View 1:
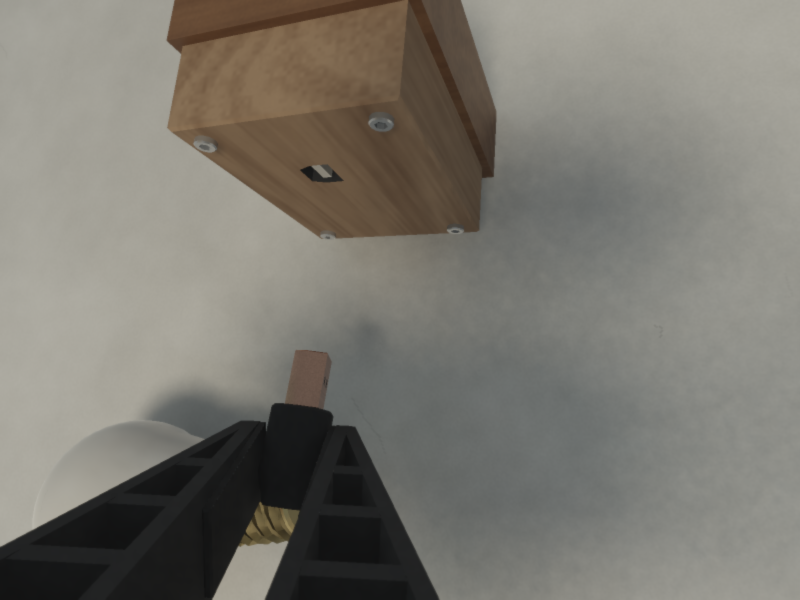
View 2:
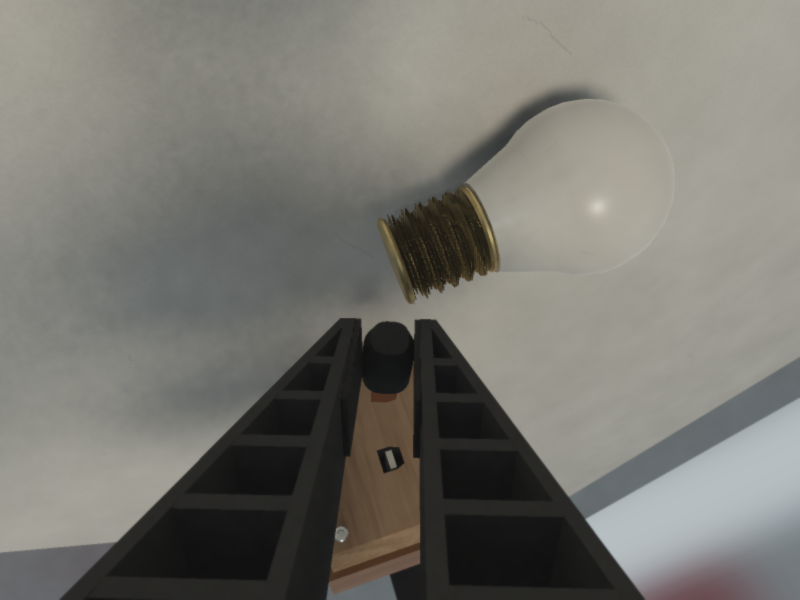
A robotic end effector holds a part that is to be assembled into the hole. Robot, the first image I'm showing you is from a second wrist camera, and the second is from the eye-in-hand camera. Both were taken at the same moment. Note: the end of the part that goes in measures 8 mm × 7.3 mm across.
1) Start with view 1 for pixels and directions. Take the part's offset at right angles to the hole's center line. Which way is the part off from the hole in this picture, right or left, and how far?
Right, 3 mm
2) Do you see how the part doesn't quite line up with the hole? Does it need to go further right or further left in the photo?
It needs to go further left.
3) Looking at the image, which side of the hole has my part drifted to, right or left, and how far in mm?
Right, 3 mm
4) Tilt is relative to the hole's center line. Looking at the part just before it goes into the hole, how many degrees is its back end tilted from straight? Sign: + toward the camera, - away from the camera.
+5°
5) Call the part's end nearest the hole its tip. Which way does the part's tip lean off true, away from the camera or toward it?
Away
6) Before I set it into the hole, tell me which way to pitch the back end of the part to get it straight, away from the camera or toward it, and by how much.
Away from the camera by 5°
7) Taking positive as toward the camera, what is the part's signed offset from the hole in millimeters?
-3 mm
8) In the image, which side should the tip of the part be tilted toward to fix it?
Left
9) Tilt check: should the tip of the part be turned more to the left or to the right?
left
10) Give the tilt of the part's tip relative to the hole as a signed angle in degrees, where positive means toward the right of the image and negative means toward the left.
+4°
